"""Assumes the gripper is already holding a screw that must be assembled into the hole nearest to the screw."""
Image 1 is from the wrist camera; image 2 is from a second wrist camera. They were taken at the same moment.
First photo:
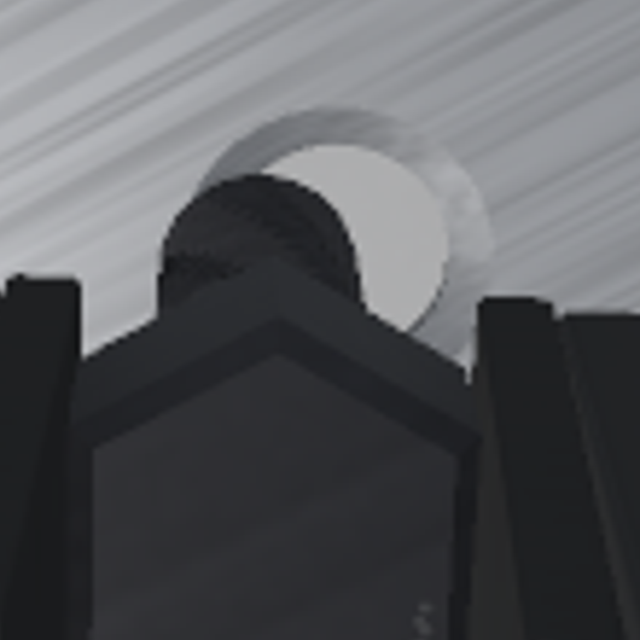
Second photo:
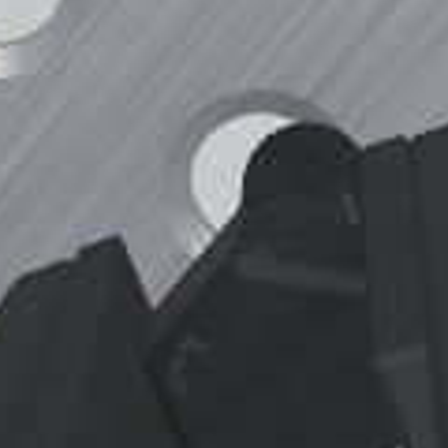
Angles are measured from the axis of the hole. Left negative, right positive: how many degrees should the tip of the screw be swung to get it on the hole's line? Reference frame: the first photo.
2.0°
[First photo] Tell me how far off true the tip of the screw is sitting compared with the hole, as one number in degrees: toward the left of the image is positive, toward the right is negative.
2.0°
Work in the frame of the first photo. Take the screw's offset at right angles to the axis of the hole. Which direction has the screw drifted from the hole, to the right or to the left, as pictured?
It has drifted to the left.
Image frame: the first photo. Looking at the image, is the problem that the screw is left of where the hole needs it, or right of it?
It's left of it.
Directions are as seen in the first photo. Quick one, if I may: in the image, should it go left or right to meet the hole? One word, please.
right
